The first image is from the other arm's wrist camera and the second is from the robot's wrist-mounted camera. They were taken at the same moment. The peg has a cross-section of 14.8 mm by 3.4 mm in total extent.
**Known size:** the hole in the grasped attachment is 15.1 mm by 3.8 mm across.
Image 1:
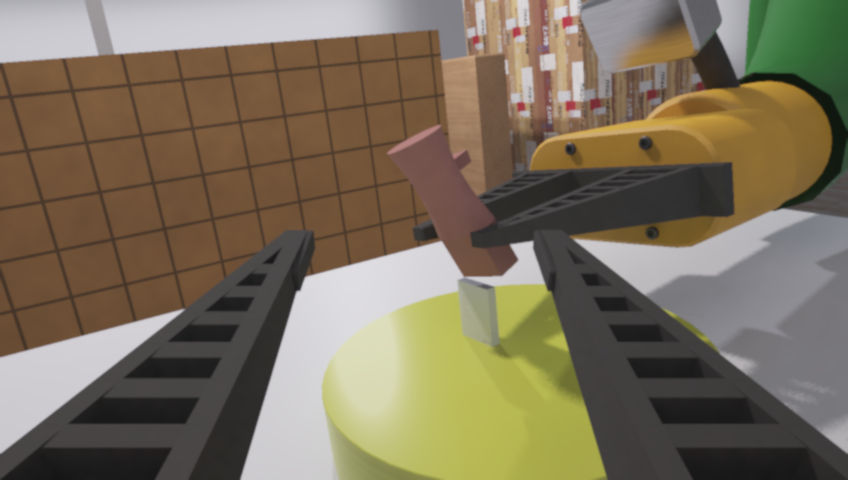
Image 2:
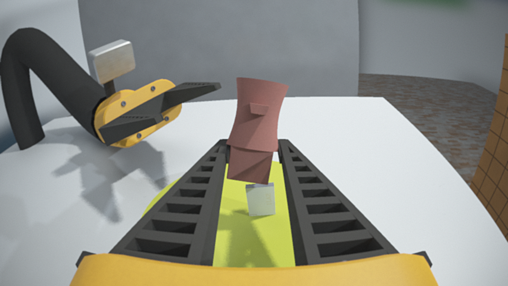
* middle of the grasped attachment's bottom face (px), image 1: [490, 269]
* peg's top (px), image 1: [475, 283]
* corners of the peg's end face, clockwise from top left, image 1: [457, 280], [464, 277], [495, 286], [487, 289]
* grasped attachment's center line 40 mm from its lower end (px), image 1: [426, 163]
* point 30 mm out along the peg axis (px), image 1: [467, 194]
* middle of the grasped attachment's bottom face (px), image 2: [247, 179]
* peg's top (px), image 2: [259, 185]
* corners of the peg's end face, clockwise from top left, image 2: [245, 184], [273, 182], [274, 186], [245, 188]
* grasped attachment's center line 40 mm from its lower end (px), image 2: [260, 98]
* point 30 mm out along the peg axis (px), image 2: [254, 132]
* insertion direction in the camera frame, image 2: [0.09, 0.88, 0.46]
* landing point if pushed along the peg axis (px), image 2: [248, 188]
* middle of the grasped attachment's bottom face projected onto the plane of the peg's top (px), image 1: [491, 285]

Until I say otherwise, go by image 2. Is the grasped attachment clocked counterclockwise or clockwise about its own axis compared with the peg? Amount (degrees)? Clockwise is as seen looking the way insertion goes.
0°

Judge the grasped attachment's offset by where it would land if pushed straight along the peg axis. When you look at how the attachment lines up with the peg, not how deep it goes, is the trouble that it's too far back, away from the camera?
No

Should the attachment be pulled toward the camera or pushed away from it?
pushed

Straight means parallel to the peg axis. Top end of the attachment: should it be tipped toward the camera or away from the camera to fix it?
toward

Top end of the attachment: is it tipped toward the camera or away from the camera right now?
away

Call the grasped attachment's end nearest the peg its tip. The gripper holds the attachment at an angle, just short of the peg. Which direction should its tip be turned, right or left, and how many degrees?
Right, 15 degrees

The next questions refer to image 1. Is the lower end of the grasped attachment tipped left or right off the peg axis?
right

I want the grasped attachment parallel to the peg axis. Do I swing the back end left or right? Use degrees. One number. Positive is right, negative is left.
+24
